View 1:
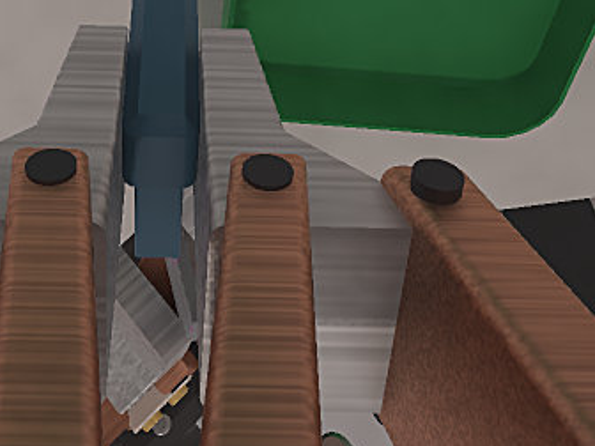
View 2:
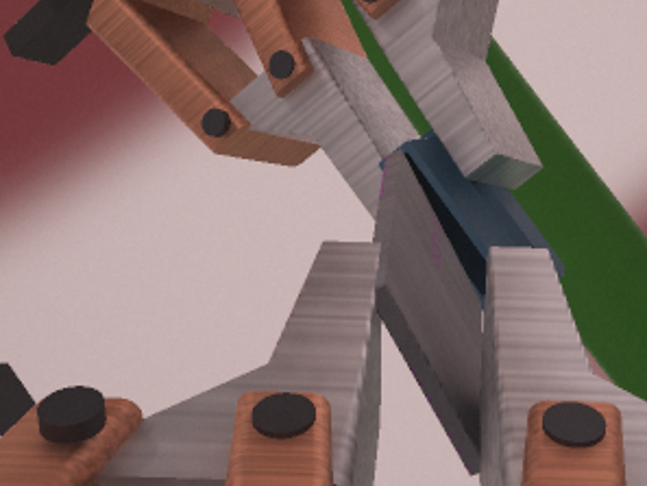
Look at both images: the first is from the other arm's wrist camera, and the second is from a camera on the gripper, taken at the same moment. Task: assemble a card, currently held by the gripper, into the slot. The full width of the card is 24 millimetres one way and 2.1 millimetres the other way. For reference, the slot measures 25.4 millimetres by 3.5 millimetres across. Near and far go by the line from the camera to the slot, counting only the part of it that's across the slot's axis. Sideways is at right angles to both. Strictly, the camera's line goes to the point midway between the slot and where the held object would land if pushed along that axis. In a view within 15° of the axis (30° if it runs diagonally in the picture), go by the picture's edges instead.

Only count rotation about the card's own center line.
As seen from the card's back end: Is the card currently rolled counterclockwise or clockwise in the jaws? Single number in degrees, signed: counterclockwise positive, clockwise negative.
27
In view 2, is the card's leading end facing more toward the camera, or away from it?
away
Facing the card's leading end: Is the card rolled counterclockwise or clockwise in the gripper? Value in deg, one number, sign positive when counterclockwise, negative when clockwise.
-27
